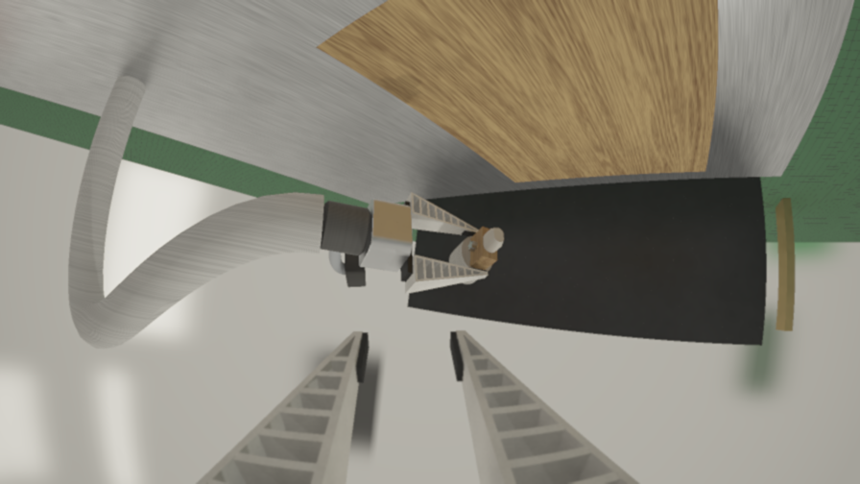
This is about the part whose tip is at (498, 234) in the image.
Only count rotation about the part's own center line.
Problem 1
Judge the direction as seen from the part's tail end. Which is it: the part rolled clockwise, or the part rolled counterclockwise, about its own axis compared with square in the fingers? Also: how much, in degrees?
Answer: 8 degrees counterclockwise
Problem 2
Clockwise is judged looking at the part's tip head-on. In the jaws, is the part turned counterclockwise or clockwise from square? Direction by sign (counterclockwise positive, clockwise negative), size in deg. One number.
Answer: -8
